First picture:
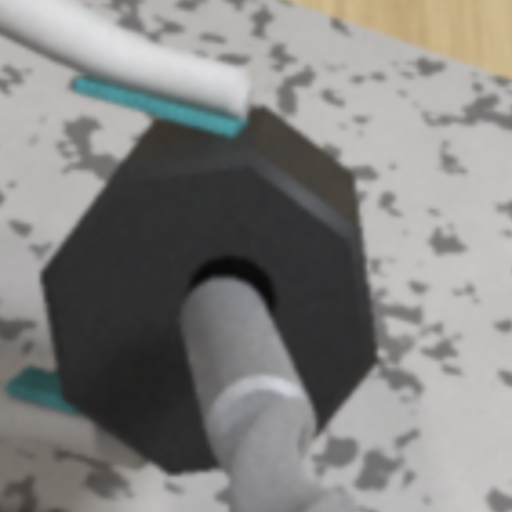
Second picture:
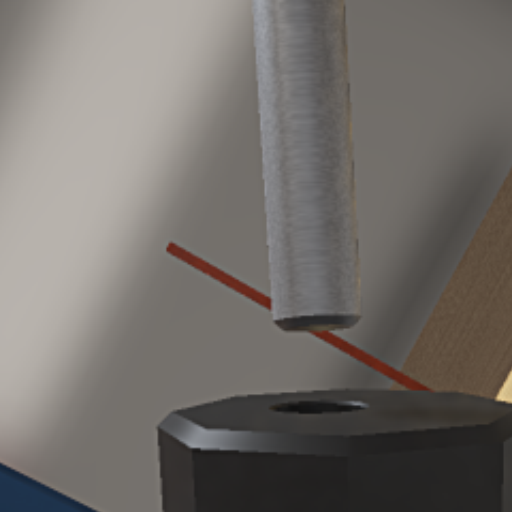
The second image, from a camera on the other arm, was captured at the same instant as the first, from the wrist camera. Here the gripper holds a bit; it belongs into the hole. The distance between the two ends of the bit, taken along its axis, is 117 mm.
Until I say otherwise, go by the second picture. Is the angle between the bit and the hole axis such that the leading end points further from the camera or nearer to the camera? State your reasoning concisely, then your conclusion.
If it were straight, the bit would be seen about 87° from end-on
It's seen about 95° from end-on
Its rear end leans 95 - 87 = 8° further from the camera, so its leading end points nearer to the camera
Final answer: nearer
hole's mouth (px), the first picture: [229, 300]
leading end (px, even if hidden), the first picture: [222, 318]
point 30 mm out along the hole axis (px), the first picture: [218, 354]
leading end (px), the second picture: [318, 328]
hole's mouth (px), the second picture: [319, 406]
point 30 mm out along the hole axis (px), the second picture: [313, 178]
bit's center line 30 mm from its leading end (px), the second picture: [304, 98]
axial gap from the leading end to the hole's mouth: 10.7 mm
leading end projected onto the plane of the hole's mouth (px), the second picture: [320, 407]
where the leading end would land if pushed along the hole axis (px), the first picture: [226, 300]
